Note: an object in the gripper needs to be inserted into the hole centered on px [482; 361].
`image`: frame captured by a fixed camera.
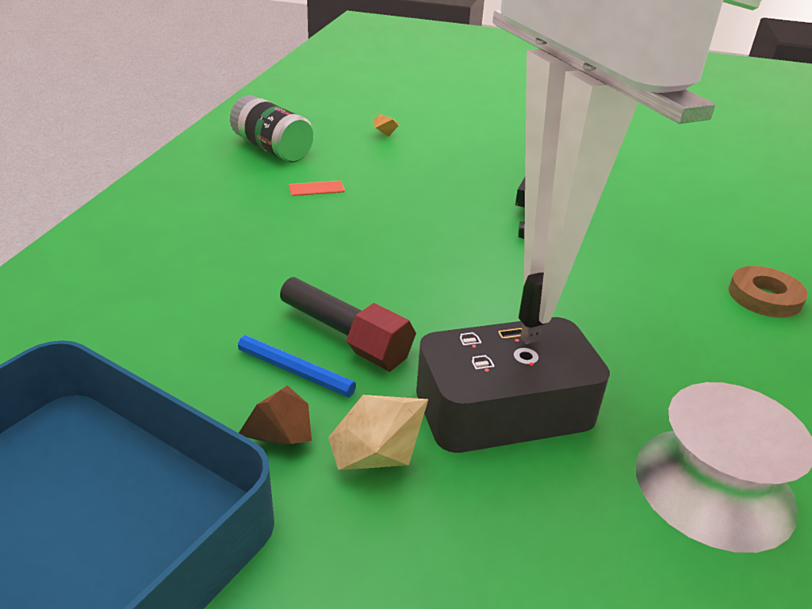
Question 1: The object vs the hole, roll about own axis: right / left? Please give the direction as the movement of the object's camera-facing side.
right

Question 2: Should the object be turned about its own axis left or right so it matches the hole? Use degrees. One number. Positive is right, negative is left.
-8

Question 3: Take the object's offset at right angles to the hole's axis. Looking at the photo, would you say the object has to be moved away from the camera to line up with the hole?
No

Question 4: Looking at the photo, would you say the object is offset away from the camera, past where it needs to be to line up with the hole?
Yes

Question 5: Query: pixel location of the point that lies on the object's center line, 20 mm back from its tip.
(534, 307)

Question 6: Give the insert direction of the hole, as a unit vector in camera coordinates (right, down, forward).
[-0.05, 0.81, 0.58]

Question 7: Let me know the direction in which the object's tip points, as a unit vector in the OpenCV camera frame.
[-0.04, 0.81, 0.59]

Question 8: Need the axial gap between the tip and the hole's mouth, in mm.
2.9

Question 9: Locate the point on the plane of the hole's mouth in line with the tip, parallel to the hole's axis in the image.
(528, 343)

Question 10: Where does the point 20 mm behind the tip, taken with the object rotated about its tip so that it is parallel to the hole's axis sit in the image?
(534, 307)

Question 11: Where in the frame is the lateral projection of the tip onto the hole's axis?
(482, 357)

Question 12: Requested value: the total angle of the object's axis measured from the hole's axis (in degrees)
1
